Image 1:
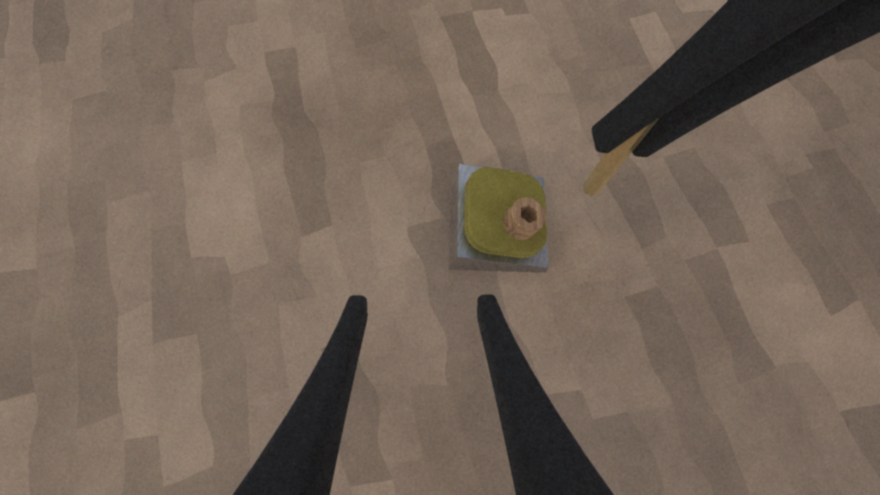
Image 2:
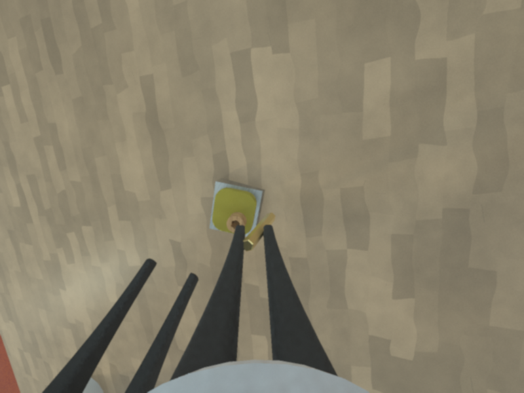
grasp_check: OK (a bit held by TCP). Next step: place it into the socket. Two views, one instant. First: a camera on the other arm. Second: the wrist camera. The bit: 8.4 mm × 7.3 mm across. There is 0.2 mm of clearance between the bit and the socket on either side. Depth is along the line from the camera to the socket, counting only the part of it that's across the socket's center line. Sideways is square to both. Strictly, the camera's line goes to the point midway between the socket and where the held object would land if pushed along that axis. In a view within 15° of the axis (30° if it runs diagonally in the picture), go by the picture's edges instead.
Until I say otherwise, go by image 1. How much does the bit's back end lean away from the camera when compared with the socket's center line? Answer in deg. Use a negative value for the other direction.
-6
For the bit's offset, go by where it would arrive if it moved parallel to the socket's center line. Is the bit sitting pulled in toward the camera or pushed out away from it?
Pushed out away from the camera, 32.2 mm.
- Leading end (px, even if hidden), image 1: (590,189)
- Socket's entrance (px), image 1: (529,213)
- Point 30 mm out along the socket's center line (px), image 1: (560,182)
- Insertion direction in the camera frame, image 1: [-0.25, 0.35, 0.90]
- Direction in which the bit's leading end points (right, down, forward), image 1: [-0.09, 0.38, 0.92]
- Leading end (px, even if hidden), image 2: (271,216)
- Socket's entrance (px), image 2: (235,224)
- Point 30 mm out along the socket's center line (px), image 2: (227,238)
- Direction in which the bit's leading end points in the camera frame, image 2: [0.26, -0.22, 0.94]
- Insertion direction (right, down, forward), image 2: [0.11, -0.27, 0.96]
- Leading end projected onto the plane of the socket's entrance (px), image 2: (271,215)
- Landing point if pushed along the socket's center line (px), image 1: (587,192)
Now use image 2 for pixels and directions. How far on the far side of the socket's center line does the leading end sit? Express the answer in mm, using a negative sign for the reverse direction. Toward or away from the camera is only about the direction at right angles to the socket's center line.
-21.3
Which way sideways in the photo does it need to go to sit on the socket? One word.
left
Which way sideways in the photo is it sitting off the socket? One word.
right
